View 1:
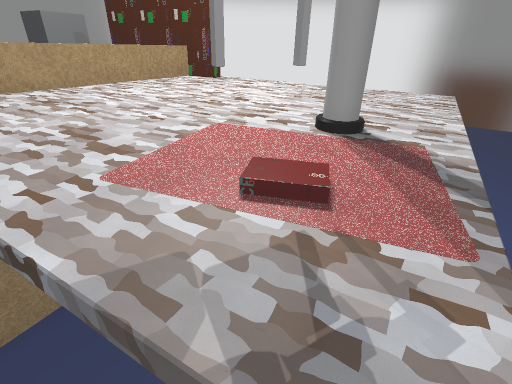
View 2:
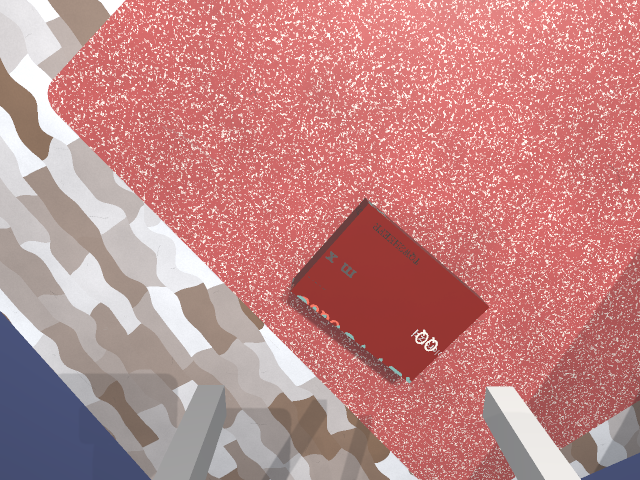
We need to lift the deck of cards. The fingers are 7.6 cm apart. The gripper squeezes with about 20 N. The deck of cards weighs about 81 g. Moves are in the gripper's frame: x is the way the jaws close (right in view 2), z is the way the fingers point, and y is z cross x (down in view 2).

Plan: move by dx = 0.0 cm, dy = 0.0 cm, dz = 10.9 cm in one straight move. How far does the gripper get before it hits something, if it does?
About 10.3 cm

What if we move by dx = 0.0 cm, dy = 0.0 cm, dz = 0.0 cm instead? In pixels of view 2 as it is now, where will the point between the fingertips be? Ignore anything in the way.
[354, 400]

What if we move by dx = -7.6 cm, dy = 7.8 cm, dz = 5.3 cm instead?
[180, 467]
